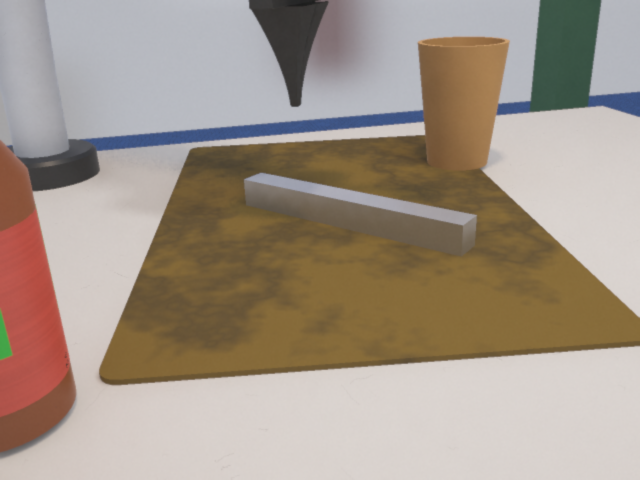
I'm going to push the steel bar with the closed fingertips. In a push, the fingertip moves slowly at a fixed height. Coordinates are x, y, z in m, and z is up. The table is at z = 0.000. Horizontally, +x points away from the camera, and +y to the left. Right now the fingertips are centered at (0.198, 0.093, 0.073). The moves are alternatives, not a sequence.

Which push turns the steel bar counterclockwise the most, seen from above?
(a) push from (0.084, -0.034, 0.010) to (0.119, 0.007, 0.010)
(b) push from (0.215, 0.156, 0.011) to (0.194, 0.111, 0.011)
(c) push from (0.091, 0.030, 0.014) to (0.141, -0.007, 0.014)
(c)
